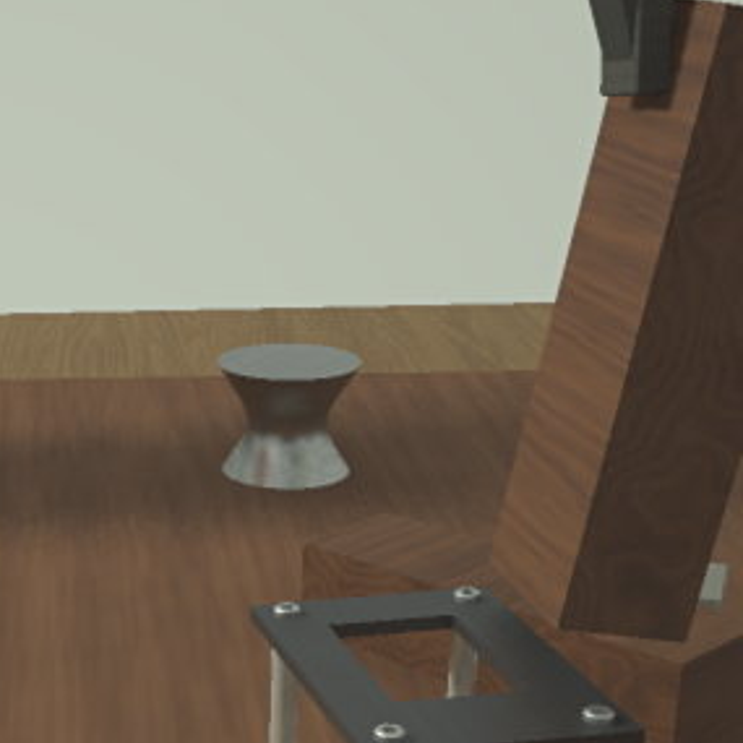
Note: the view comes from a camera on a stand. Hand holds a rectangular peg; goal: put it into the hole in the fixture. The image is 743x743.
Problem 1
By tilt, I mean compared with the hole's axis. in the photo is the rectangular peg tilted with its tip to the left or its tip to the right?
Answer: left
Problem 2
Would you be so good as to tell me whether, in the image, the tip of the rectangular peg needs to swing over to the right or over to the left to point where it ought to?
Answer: It needs to swing 9° over to the right.
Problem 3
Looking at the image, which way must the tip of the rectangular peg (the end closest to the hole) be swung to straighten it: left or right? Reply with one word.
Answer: right
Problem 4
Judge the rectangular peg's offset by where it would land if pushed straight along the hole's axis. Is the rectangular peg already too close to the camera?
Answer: No
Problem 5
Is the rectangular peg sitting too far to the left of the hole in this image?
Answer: No
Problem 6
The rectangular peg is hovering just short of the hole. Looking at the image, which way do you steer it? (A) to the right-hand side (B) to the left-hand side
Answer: B
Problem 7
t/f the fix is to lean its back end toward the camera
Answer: true
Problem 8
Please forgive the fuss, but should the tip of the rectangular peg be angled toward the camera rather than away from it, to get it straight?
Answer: No
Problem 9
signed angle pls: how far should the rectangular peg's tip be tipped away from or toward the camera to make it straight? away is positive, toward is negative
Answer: +4°
